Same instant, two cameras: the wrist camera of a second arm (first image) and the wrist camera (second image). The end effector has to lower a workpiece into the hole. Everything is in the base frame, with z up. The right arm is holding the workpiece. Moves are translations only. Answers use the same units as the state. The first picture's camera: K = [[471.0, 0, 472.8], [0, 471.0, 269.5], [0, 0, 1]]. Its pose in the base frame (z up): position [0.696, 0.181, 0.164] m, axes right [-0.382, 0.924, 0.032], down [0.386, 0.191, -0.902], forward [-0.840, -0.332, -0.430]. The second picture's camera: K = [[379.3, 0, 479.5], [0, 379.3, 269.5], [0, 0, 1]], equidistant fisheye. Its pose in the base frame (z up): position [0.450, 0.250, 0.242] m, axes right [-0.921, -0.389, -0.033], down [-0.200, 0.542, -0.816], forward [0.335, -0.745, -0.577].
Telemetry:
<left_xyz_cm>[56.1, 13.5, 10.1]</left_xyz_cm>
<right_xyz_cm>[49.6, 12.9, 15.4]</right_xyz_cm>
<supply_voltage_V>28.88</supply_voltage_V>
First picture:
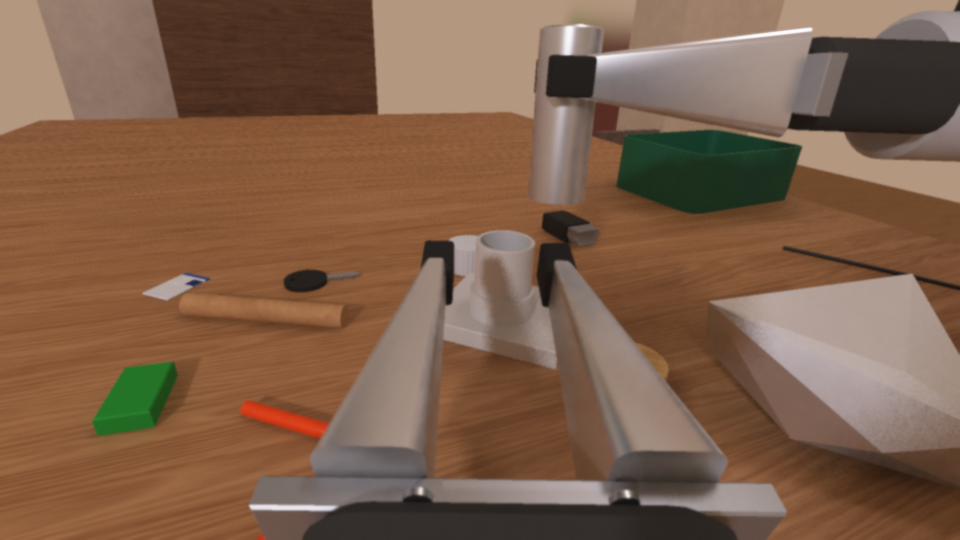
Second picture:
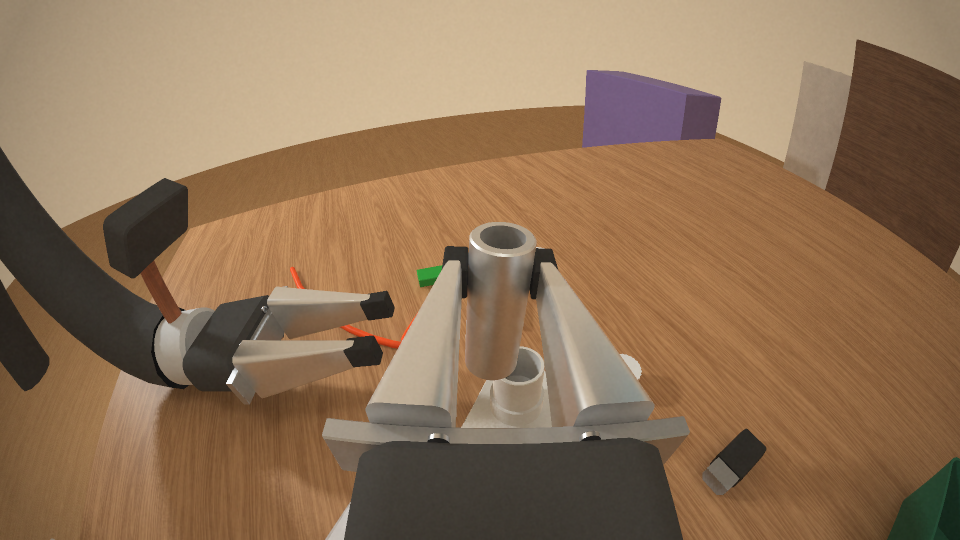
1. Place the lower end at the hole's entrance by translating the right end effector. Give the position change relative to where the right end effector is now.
[-0.7, -2.4, -2.7]
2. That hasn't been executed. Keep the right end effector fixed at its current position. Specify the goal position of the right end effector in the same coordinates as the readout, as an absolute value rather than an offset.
[49.6, 12.9, 15.4]
